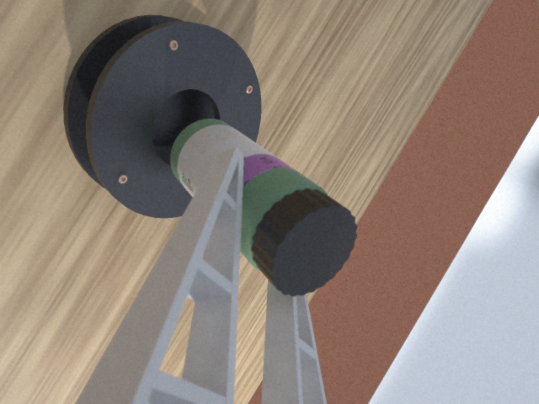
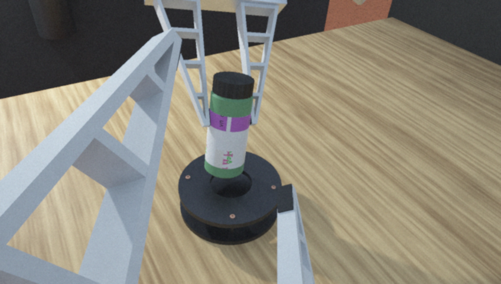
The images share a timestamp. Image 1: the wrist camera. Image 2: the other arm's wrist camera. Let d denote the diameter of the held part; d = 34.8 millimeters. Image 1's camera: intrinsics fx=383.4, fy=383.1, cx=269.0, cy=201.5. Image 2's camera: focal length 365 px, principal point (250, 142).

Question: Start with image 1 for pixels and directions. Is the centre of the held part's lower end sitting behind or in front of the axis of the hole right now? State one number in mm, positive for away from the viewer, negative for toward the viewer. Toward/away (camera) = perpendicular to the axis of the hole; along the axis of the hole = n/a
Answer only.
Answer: 3.9
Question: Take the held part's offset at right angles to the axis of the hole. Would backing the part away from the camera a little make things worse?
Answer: Yes
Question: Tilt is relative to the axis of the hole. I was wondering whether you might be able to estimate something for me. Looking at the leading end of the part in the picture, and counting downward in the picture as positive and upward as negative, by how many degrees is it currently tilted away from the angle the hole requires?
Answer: -6.6°
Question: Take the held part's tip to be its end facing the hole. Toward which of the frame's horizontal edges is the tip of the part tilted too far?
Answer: Toward the top edge
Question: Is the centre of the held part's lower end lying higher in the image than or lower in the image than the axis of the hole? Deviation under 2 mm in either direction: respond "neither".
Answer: Lower
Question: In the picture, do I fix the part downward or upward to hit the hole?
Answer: Fix it upward in the picture.
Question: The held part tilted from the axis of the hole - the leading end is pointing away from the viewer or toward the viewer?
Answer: Away
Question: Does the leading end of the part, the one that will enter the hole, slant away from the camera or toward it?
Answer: away
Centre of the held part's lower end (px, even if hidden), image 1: (205, 153)
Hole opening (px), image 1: (188, 130)
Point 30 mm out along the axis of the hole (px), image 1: (228, 150)
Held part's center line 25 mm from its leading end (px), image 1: (229, 175)
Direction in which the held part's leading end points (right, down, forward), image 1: [-0.53, -0.45, 0.72]
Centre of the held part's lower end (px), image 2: (223, 169)
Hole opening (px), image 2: (231, 182)
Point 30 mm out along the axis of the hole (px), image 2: (231, 157)
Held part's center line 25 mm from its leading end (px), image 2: (226, 144)
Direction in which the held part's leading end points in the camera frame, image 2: [-0.13, 0.88, 0.45]
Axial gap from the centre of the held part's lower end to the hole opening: 13.6 mm
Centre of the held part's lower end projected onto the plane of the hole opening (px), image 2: (223, 179)
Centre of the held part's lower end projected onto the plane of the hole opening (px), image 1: (188, 144)
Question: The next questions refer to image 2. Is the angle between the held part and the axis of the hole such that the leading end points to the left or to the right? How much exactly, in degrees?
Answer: 5.1 degrees left
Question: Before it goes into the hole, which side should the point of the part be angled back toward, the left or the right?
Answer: It should be angled back toward the right.
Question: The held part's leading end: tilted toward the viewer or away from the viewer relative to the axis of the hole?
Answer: Toward
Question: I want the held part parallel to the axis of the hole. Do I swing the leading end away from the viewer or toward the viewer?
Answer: Away
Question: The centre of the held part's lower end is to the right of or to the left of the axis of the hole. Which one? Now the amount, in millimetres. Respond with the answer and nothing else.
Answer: 6.8 mm left
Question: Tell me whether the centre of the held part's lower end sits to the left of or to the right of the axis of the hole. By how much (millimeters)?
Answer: 6.8 mm left
